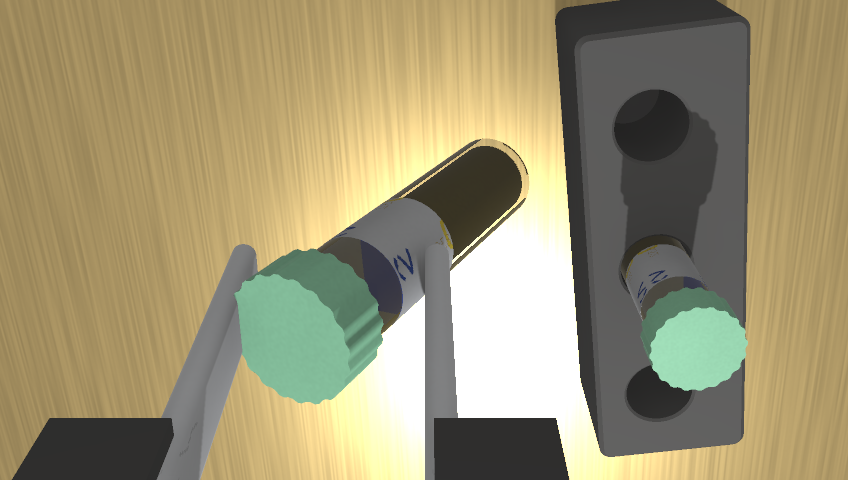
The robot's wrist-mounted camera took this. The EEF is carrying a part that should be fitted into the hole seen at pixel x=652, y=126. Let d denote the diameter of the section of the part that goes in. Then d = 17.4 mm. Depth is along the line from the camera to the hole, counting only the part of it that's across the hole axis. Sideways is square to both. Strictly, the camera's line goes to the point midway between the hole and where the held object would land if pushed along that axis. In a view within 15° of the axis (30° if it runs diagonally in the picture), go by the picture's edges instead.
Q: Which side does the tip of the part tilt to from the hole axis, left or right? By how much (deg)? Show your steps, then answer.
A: Tip at (492, 176)
50 mm back along its center line: (369, 275)
If it were straight, that would be at (513, 285)
The difference has a component of 128.3 px left
At about 5.98 px/mm, that's 128.3 / 5.98 = 21.5 mm
Its tail end leans asin(21.5 / 50) = 25° that way, so its tip points right
So: 25° right
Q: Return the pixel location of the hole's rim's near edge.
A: (638, 94)
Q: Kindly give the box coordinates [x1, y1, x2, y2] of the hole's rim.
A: [614, 90, 689, 162]
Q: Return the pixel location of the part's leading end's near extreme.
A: (479, 142)
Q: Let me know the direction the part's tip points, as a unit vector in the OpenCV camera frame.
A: [0.47, -0.39, 0.79]
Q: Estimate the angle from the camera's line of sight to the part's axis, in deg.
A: 32
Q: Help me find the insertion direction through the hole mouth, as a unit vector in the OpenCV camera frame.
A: [0.00, -0.41, 0.91]
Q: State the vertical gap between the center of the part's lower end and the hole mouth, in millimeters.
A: 34.6
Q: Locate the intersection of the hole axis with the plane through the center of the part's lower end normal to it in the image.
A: (689, 176)
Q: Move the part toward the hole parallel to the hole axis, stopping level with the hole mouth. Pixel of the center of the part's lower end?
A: (483, 126)
